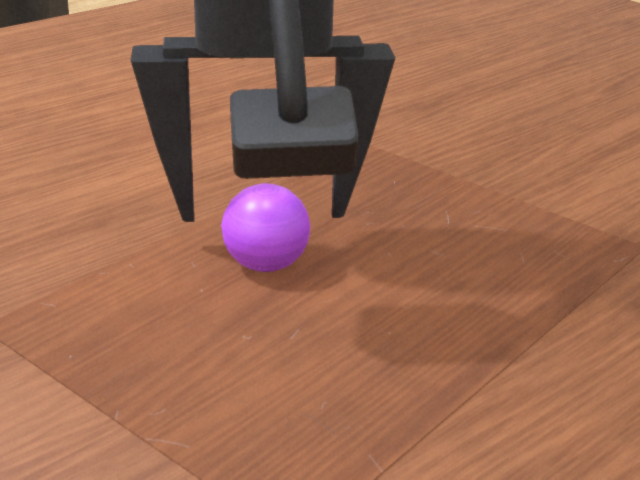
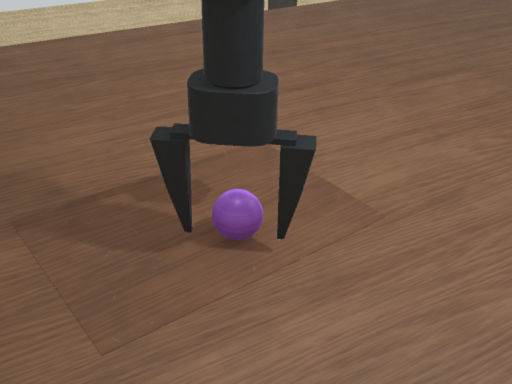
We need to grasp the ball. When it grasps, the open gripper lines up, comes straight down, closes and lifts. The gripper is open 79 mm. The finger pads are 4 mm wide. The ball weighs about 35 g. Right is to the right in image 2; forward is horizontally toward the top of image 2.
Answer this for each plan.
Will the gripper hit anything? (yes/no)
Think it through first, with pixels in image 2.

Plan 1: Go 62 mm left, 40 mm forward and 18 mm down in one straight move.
Path of the gripper's tip: [234, 234] to [172, 224]
Height above the table: 17 mm to -1 mm
After 21 mm, a finger hits the ball at [259, 221].
Answer: yes
